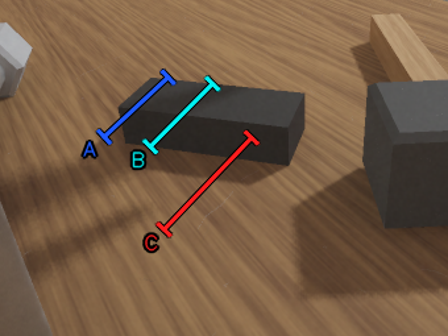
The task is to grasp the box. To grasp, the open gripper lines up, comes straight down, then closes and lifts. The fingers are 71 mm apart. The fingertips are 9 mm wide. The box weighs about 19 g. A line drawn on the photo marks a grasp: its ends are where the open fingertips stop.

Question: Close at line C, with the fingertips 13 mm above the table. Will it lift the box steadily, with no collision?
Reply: No.
